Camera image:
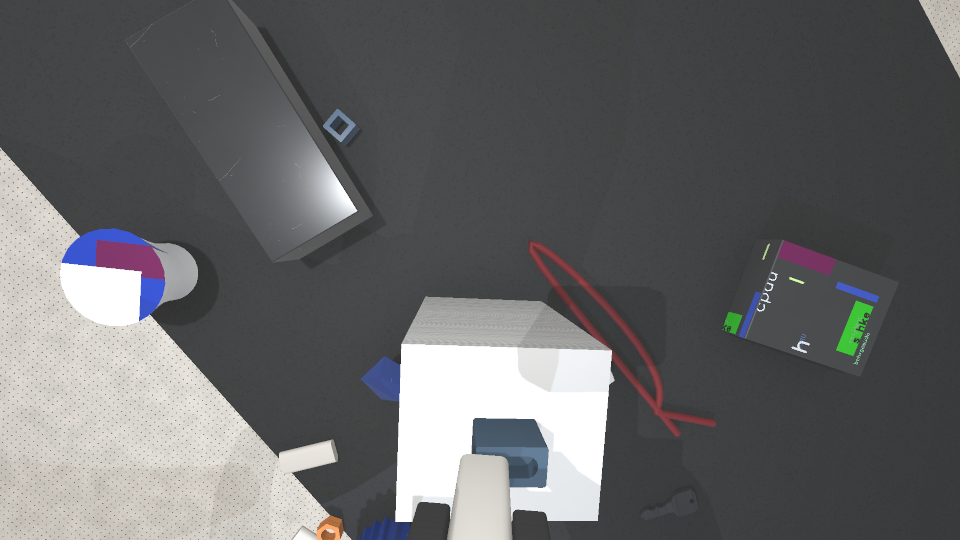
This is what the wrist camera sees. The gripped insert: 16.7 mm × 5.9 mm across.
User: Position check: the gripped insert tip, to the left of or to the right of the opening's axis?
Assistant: left

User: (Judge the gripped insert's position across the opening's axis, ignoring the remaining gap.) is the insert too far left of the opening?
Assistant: yes

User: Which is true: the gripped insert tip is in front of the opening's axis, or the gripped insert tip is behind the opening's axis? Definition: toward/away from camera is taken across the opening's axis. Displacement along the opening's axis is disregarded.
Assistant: in front

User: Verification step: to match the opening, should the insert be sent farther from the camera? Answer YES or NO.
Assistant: YES

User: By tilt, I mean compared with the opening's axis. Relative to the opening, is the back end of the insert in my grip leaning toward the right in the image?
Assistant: No

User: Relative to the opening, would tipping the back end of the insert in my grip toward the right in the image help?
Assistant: Yes

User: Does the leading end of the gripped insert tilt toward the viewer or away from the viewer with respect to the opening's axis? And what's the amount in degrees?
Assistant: away, 1°
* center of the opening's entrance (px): (511, 467)
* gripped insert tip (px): (484, 463)
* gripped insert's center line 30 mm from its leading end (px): (480, 532)
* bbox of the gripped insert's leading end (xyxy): [460, 453, 508, 472]
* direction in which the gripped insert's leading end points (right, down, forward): [0.05, -0.08, 1.00]
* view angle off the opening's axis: 34°
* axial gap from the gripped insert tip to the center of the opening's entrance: 3 mm
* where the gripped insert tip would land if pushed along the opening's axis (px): (483, 458)
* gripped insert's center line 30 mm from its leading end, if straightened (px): (493, 532)
